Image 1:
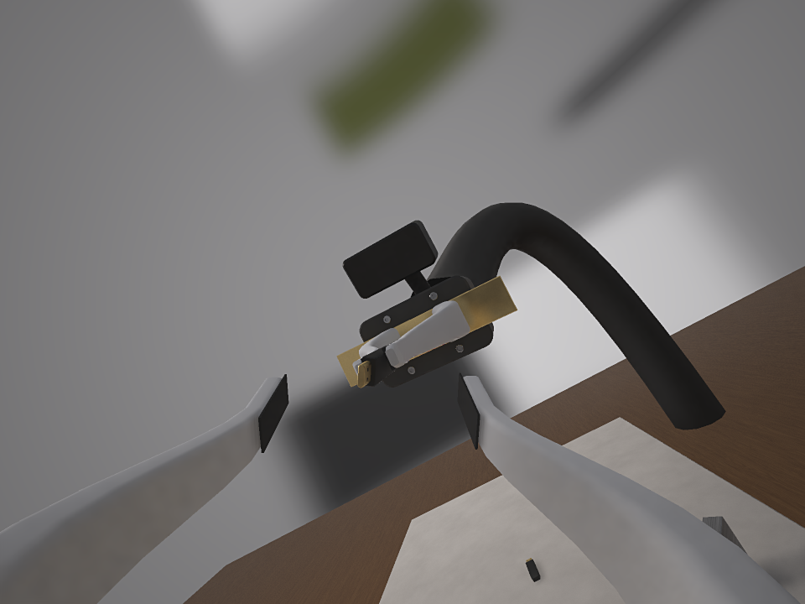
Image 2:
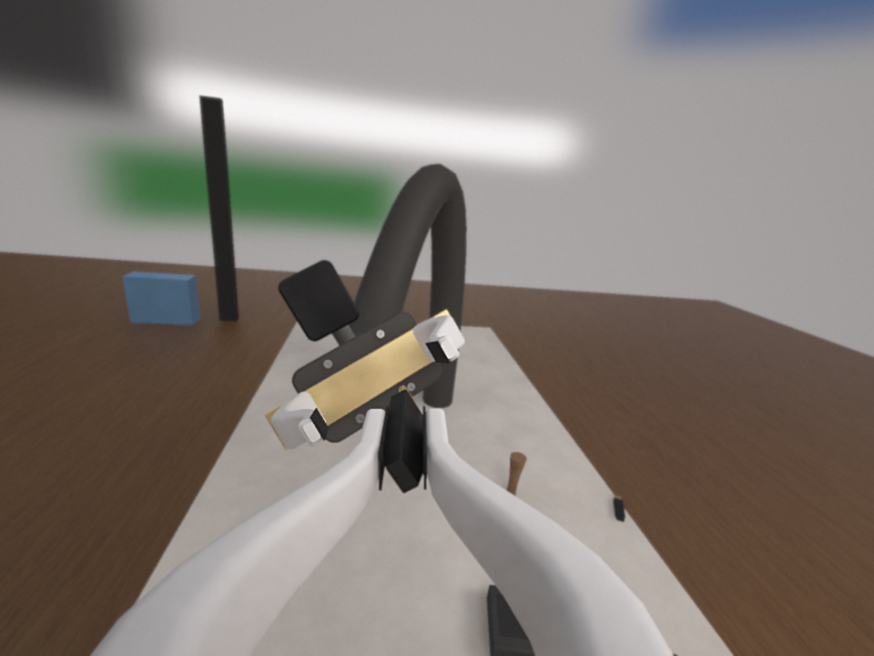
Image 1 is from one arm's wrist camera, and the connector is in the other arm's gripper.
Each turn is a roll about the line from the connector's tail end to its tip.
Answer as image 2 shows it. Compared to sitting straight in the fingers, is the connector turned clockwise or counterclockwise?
counterclockwise
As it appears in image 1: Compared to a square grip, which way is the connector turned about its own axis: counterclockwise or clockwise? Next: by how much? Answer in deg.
30° clockwise
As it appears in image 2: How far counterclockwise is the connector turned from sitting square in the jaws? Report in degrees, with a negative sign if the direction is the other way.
30
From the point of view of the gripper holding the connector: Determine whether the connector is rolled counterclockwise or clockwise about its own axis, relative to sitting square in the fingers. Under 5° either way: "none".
counterclockwise
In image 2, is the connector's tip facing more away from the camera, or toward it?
away
